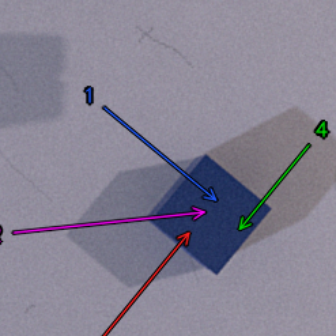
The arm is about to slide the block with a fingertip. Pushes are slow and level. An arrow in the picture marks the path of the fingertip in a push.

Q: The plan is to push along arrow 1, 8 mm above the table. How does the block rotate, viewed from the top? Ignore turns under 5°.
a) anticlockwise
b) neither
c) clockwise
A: c
